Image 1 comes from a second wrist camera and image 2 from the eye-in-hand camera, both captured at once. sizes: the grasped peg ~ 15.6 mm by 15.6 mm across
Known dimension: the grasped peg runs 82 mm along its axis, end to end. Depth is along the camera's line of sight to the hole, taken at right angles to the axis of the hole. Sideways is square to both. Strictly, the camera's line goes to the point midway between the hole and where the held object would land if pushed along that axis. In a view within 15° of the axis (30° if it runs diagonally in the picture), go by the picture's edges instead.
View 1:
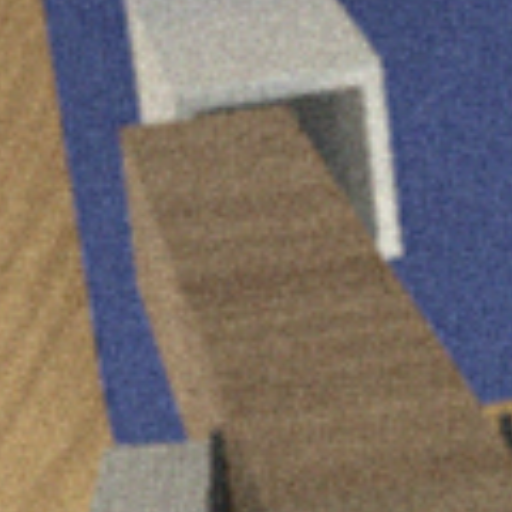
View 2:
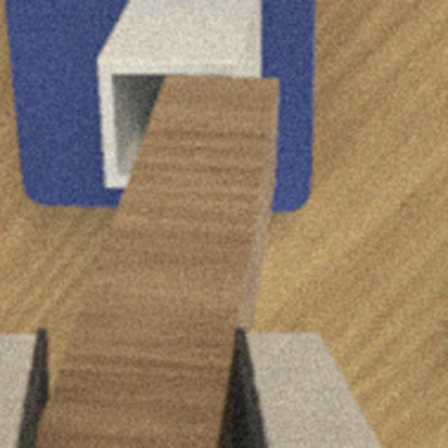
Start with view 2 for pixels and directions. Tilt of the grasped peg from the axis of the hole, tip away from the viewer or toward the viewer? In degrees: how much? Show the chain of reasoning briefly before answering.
If it were straight, the grasped peg would be seen about 23° from end-on
It's seen about 26° from end-on
Its rear end leans 26 - 23 = 3° away from the viewer, so its tip points toward the viewer
=> Toward, 3 degrees
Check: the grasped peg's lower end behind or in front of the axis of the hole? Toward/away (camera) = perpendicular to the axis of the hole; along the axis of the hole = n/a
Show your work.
View 2: tip at (221, 127), hole at (169, 127)
View 1: tip at (211, 195), hole at (288, 177)
Let g be the gap along the axis, d the offset away from view 2's camera, and s the offset to the right in view 2
s ≈ 7.1 mm
In view 2 it looks -2.4 mm out along the axis: 0.4 g + 0.91 d - 0.04 s = -2.4
In view 1 it looks -1.8 mm out along the axis: 0.38 g - 0.75 d - 0.55 s = -1.8
Solving: g = 0.5 mm, d = -2.5 mm
=> In front
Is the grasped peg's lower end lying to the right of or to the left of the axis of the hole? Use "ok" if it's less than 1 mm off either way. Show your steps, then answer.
Tip at (221, 127), hole at (169, 127)
Gap along the axis ≈ 0.5 mm
Pushed straight in, it lands at (222, 125)
Its miss has a component of 49.9 px to the right
Scale that way ≈ 7.01 px/mm
Offset = 49.9 / 7.01 = 7.1 mm
=> Right
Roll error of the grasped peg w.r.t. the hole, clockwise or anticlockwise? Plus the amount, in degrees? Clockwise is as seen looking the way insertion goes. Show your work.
Across its tip, its midline runs from (167, 124) to (276, 130)
Matched to the hole, that would run from (167, 126) to (277, 128)
So it's rolled about 2° clockwise
=> Clockwise, 2 degrees
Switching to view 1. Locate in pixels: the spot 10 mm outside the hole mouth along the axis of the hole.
(307, 214)
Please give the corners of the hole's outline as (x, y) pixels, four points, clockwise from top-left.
(194, 111), (362, 83), (380, 241), (215, 269)
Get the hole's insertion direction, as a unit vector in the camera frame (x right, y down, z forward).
[-0.09, -0.29, 0.95]
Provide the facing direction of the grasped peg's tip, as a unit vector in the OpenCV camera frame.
[-0.09, -0.24, 0.97]
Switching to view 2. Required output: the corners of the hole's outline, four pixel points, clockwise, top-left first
(111, 73), (224, 74), (226, 179), (117, 176)
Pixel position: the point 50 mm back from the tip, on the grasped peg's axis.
(174, 321)
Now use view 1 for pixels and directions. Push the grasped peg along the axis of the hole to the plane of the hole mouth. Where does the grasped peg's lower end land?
(210, 193)
